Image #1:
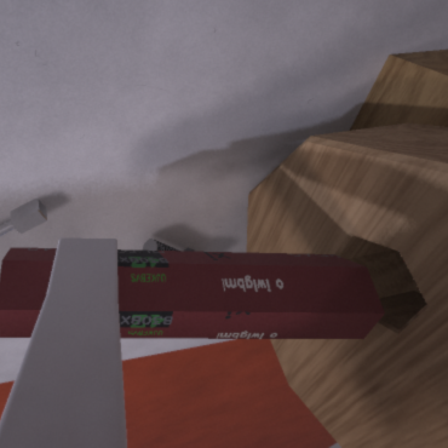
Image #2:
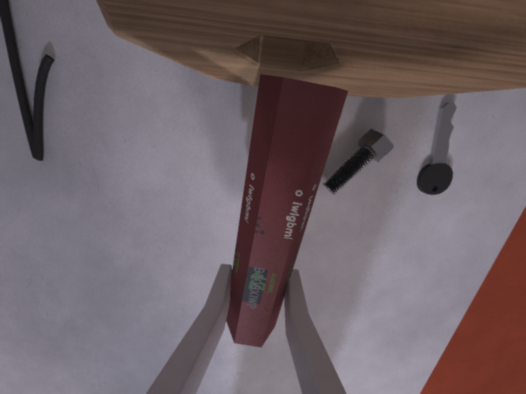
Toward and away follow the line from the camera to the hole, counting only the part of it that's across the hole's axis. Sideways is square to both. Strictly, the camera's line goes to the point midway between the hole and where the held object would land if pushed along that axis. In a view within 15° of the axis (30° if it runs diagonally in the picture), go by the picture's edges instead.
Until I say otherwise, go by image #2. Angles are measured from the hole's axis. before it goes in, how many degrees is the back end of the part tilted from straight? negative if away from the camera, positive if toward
-9°

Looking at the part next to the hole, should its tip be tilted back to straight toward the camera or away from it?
Its tip should be tilted back away from the camera.

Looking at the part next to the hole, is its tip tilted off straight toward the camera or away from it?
Its tip is tilted off toward the camera.

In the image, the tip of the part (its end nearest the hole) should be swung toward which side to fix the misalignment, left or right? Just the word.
left

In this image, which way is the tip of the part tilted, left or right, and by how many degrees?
Right, 6 degrees

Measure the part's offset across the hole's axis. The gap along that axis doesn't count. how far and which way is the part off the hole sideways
5.8 mm right

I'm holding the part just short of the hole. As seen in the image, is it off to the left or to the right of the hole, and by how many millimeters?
To the right, 5.8 mm

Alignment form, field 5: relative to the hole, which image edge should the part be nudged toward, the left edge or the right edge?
Left edge

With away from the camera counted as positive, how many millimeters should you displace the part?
-1.1 mm

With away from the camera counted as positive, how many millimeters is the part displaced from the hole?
1.1 mm
